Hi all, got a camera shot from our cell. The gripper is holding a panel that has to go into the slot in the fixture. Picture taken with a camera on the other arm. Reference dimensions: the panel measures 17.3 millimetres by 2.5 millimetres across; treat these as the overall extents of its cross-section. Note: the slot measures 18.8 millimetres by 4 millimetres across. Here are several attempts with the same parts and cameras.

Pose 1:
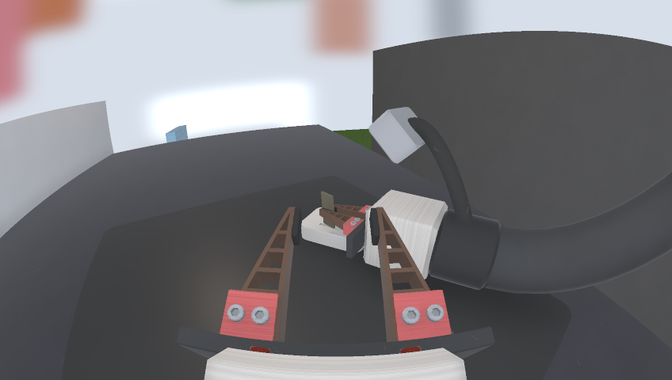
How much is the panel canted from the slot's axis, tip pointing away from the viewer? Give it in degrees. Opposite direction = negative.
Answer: 1

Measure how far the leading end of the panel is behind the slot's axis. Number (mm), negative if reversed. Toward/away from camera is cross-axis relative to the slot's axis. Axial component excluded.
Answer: -1
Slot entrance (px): [327, 225]
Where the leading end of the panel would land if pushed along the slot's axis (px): [329, 225]

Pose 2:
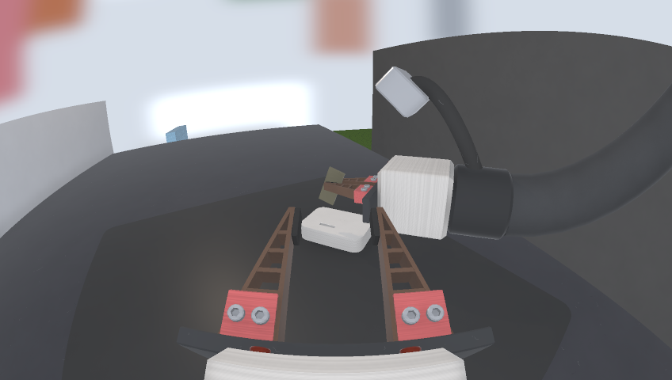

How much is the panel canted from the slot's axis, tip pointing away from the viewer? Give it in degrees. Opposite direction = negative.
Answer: 9

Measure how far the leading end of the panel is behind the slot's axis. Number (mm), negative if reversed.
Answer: 2
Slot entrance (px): [327, 225]
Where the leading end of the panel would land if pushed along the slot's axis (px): [326, 224]
